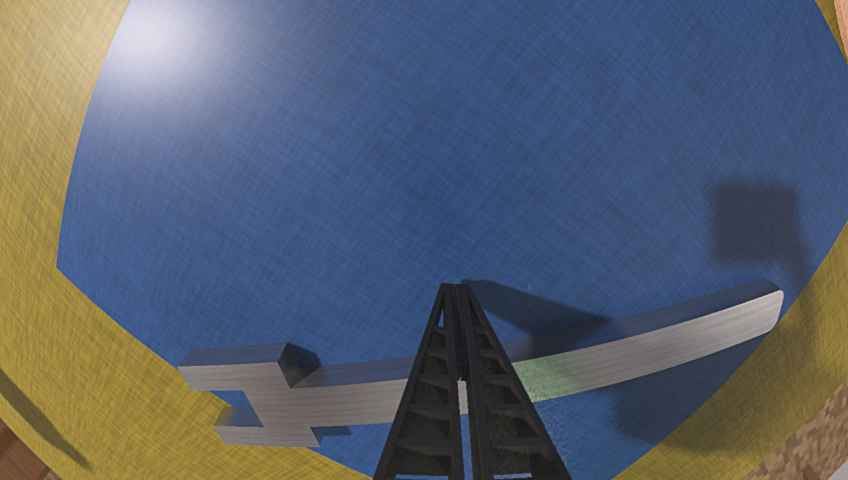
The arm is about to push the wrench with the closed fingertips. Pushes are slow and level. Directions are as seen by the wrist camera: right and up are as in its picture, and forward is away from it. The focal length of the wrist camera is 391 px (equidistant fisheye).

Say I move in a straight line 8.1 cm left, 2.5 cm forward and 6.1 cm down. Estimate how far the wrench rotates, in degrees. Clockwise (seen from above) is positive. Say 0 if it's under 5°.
-11

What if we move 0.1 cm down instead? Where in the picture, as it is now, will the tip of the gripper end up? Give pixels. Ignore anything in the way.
(454, 293)

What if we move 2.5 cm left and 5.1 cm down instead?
(379, 433)
